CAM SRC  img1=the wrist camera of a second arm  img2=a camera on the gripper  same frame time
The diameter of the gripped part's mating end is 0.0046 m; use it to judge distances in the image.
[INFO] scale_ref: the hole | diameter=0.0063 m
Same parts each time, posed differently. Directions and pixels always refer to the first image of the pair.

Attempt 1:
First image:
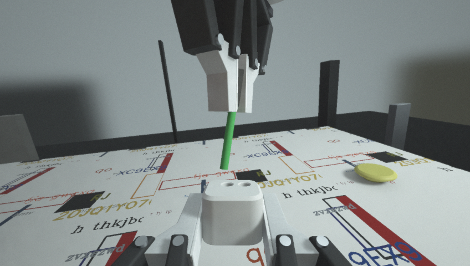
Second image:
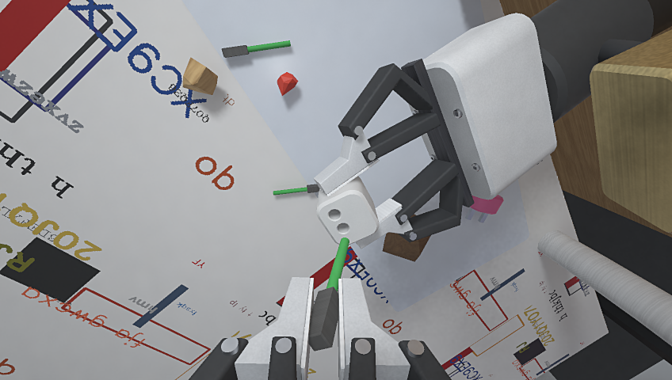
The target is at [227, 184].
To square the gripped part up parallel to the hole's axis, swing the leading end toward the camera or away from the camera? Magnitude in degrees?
7° away

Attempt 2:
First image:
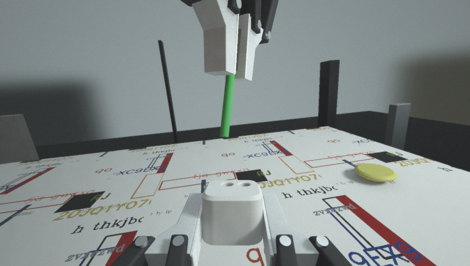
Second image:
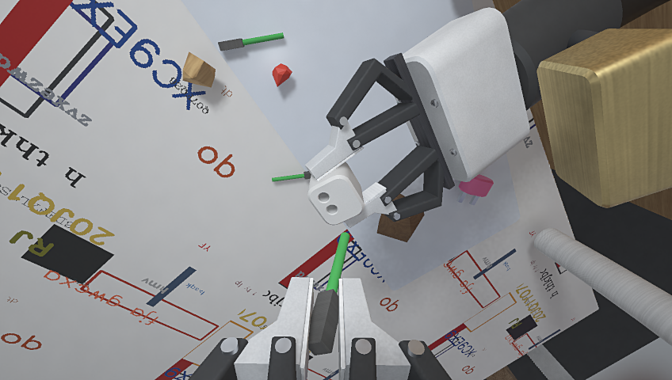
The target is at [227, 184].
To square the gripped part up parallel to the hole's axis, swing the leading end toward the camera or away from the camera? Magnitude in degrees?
9° away
